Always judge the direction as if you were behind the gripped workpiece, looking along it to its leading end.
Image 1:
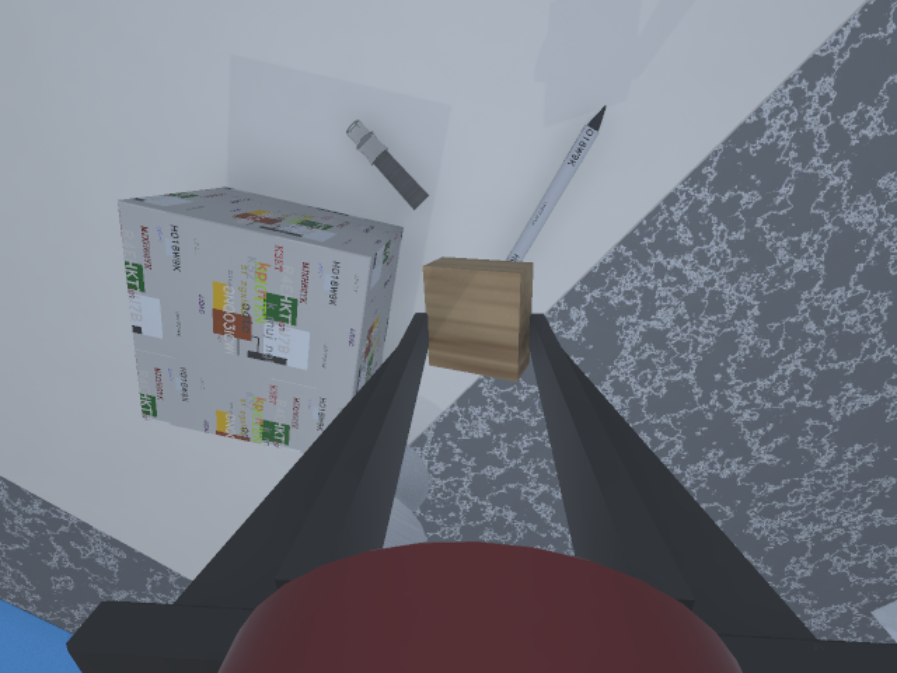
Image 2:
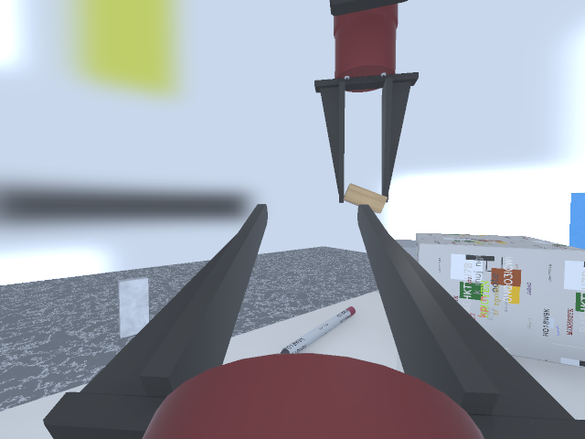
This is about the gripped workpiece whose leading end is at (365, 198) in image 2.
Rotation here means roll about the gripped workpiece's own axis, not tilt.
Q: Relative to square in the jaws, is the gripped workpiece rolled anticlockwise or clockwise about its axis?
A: anticlockwise
